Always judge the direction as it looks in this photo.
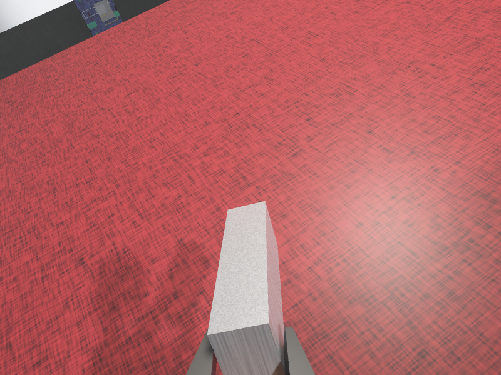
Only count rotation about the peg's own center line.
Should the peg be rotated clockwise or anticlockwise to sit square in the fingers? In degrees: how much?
Clockwise, 15.0 degrees
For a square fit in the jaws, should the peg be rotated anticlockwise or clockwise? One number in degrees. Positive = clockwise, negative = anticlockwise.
15.0
